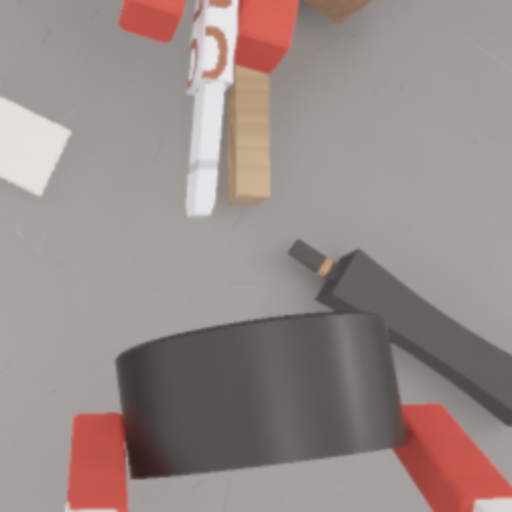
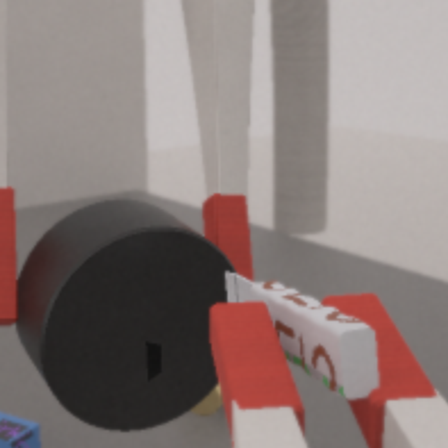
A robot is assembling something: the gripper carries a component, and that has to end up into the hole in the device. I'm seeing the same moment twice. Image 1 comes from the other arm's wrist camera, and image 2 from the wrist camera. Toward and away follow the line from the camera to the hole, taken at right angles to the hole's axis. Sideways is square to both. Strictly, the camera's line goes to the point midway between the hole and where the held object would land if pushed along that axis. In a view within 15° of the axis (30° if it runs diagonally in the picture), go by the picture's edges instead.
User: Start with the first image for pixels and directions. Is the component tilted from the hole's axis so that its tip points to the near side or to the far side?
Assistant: Far side
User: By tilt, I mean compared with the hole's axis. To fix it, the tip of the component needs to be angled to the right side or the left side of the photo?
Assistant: It needs to be angled to the right side.
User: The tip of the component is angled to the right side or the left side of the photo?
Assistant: It is angled to the left side.
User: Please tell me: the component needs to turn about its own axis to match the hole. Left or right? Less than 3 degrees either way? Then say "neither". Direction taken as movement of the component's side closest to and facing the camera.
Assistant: neither
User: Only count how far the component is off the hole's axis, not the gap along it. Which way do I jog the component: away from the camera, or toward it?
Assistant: away
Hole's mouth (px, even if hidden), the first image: [229, 346]
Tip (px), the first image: [197, 216]
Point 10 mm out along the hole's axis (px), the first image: [219, 285]
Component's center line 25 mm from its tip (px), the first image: [213, 30]
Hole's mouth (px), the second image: [154, 360]
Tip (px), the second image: [232, 290]
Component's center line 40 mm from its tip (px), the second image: [331, 347]
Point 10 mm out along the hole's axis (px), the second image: [176, 384]
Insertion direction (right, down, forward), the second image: [-0.36, -0.32, 0.88]
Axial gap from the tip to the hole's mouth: 1.6 cm
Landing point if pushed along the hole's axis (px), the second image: [190, 259]
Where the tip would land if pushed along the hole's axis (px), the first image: [214, 330]
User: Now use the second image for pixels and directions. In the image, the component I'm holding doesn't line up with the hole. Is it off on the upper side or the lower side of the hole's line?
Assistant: upper
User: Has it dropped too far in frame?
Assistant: No
